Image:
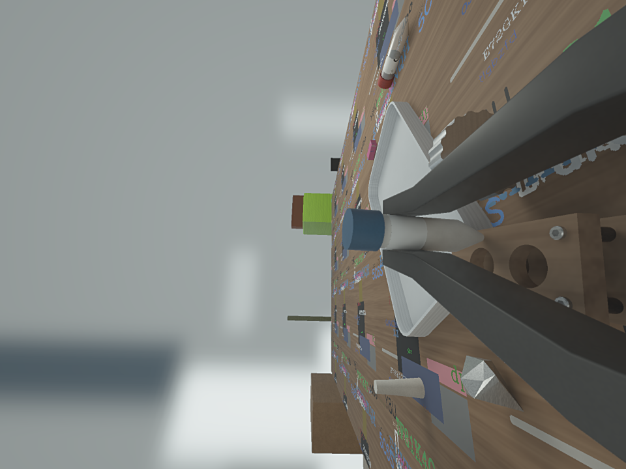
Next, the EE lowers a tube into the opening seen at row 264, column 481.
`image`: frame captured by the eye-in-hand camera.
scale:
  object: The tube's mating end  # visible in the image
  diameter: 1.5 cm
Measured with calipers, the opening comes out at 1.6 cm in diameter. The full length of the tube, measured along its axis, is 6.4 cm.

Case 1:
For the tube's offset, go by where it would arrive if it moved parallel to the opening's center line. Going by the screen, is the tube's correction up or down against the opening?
The correction is down on the screen.

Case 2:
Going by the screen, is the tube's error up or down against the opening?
The error is up on the screen.

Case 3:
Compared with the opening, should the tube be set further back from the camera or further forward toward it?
Further back

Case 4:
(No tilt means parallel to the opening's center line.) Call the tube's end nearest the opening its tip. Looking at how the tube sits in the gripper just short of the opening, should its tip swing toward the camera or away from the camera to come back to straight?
Its tip should swing 6° toward the camera.

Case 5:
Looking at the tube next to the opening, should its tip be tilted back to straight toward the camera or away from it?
Its tip should be tilted back toward the camera.

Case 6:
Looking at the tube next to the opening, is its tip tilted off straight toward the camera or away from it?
Its tip is tilted off away from the camera.
